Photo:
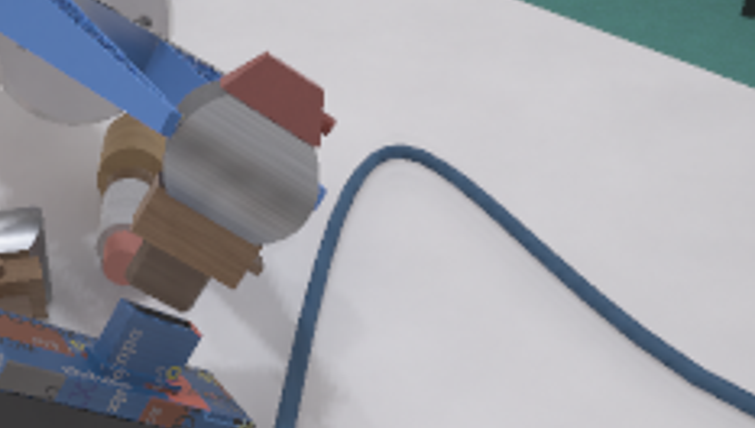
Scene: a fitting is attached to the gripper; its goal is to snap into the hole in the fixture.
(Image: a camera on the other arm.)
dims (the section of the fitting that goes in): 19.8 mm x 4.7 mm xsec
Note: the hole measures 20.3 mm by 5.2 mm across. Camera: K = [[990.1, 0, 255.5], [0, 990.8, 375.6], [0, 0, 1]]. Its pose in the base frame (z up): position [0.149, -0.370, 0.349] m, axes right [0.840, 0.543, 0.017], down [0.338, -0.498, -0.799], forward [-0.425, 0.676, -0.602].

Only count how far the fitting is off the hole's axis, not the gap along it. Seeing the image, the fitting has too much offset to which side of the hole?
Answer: The left
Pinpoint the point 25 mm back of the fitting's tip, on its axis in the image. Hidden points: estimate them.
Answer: (206, 215)
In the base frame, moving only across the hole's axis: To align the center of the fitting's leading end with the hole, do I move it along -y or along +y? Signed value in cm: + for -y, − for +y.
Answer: 0.31
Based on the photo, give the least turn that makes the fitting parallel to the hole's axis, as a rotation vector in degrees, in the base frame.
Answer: [-2, -3, 3]
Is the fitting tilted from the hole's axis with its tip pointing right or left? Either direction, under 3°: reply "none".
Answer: none
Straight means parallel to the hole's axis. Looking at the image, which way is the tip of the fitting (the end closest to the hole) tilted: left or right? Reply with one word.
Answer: left
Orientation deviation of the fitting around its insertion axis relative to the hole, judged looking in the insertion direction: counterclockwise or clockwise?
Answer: clockwise
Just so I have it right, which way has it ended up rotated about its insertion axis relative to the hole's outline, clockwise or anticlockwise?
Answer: Clockwise
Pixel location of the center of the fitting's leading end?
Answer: (156, 296)
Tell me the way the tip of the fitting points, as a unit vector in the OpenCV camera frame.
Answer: [-0.53, 0.78, 0.34]
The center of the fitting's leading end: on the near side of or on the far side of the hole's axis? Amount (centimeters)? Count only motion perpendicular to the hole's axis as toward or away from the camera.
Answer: Unclear from this view: somewhere between 0.30 cm to the near side and 1.00 cm to the far side. I'd look again from closer, or from another side.
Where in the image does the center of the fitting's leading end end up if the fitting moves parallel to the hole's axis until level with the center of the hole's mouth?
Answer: (152, 303)
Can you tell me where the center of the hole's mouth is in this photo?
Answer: (163, 316)
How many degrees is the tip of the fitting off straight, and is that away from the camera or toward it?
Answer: 4°, away from the camera
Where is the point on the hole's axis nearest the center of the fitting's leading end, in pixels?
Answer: (167, 309)
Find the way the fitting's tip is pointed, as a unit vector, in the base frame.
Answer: [-0.33, -0.45, -0.83]
